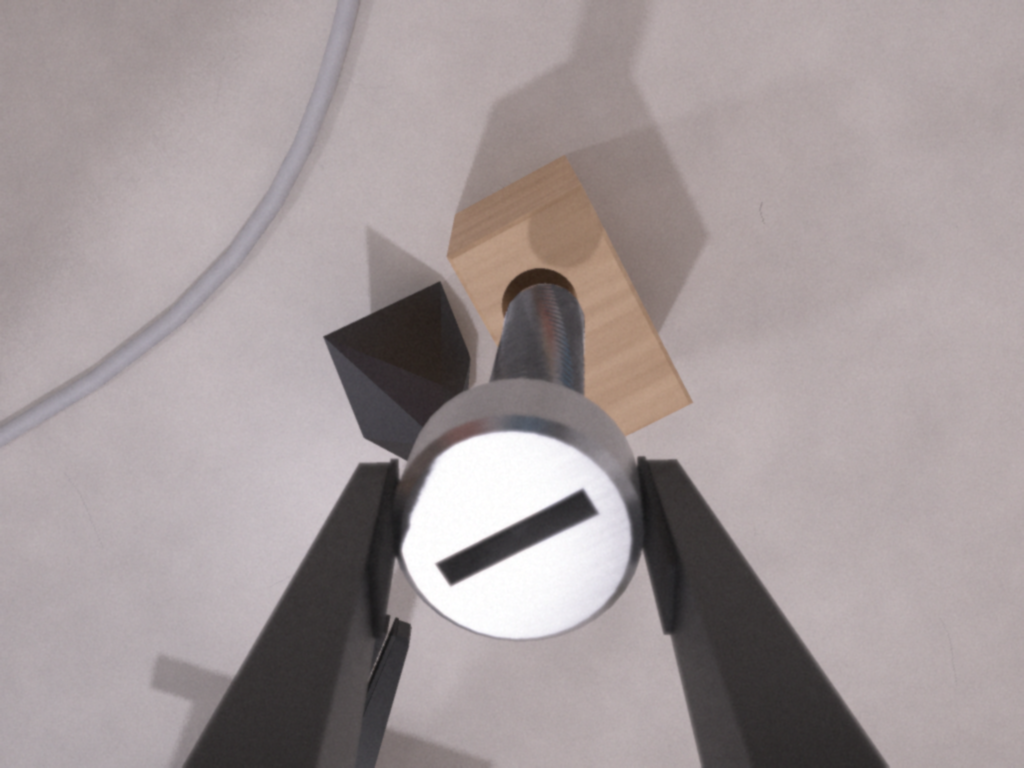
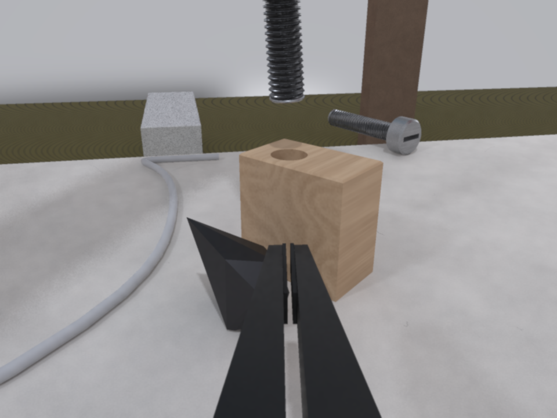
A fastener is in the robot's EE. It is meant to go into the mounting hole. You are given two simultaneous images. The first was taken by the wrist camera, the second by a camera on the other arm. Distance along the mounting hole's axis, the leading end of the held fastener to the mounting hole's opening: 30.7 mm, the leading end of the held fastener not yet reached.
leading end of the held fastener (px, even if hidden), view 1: [545, 320]
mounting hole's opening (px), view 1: [539, 305]
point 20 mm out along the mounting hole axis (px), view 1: [543, 324]
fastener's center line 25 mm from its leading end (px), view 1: [541, 352]
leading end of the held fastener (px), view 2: [287, 99]
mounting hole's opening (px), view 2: [289, 154]
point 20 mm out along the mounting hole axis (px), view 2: [289, 119]
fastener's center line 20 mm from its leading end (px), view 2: [284, 61]
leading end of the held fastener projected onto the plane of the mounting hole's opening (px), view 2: [286, 152]
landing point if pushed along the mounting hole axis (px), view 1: [540, 291]

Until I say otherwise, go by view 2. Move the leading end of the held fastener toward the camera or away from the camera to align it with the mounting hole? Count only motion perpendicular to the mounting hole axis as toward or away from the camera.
toward

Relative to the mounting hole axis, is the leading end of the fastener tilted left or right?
right

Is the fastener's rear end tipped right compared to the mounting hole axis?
no

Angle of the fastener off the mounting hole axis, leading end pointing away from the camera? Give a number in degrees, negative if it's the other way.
3

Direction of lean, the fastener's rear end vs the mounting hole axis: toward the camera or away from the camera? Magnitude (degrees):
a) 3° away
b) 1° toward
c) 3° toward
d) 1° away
c
